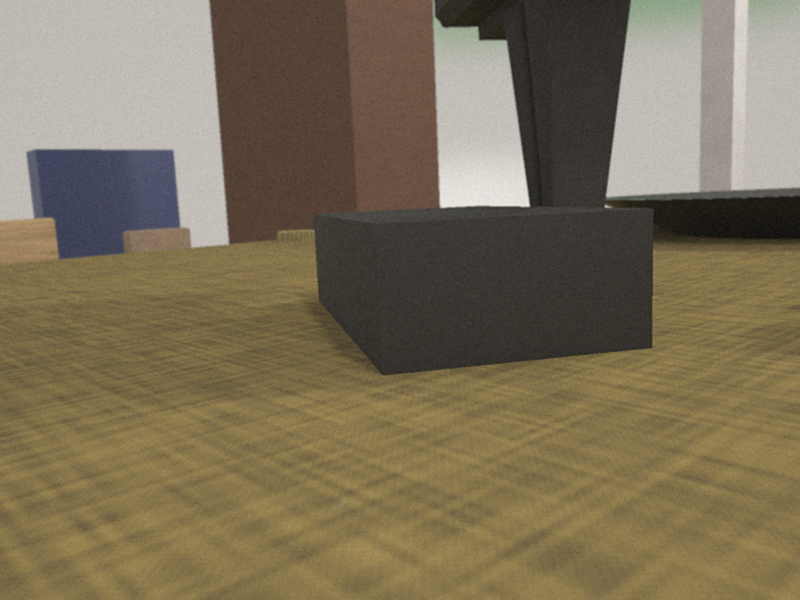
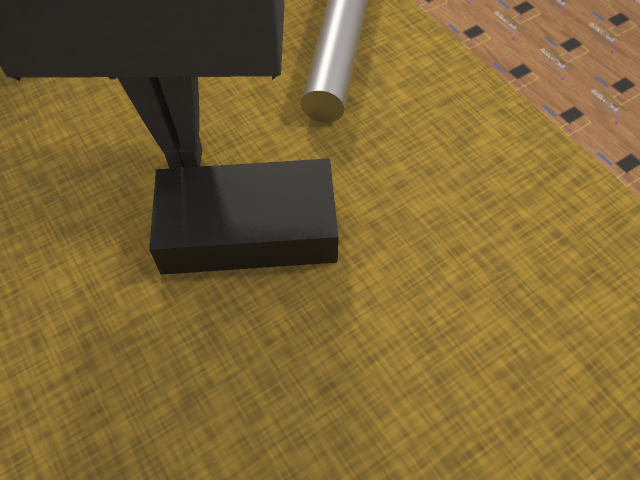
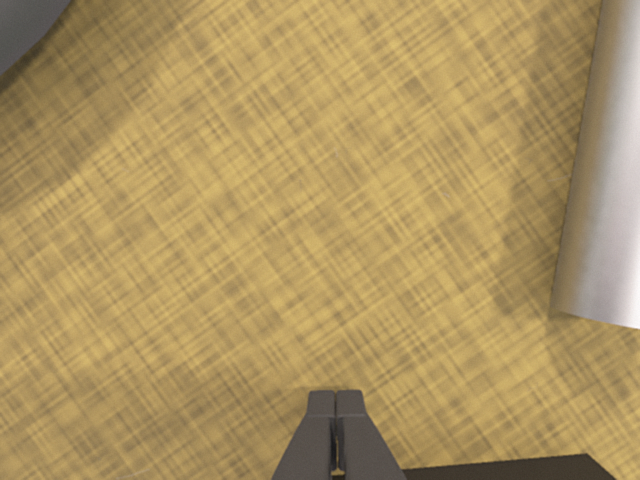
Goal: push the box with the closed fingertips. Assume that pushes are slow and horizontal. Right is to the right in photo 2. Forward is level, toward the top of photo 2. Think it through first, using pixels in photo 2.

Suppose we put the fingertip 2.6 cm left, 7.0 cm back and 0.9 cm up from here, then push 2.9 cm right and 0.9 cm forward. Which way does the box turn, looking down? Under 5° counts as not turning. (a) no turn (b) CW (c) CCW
Center of mass: (246, 215)
Path: (124, 246) to (178, 232)
The line of the push goes through the center of mass.
That leaves almost no lever to turn it.
Answer: a
